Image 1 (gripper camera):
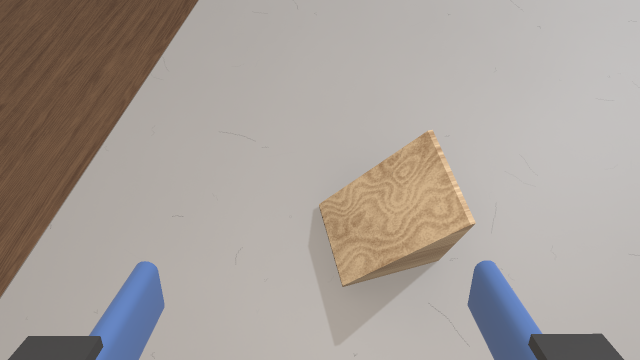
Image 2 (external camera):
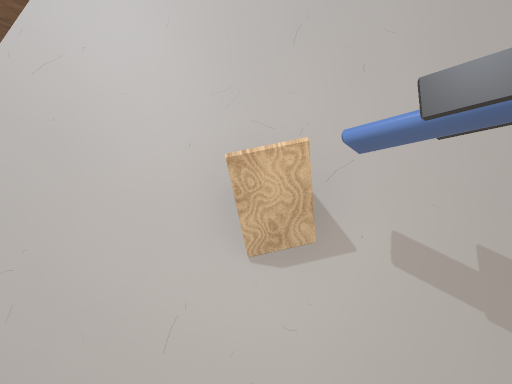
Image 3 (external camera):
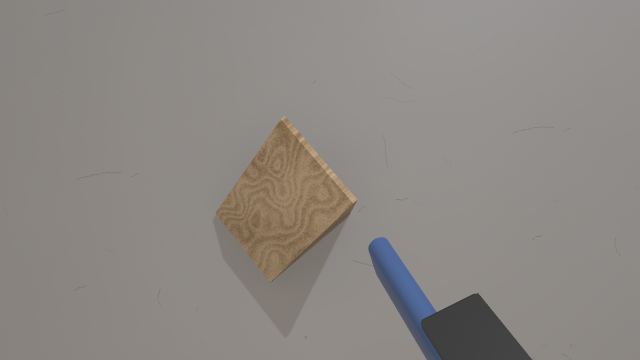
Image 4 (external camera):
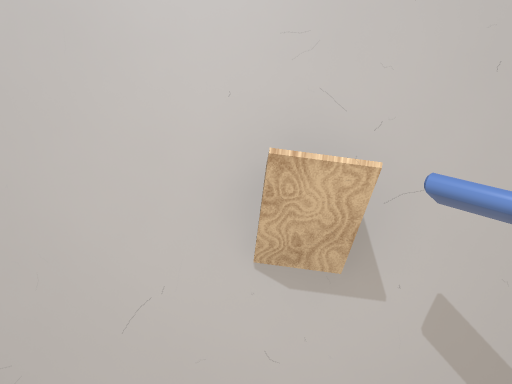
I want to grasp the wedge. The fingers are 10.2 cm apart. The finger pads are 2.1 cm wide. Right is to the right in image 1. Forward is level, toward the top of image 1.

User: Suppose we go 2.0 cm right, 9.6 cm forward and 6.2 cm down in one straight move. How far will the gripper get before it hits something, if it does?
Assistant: About 1.9 cm
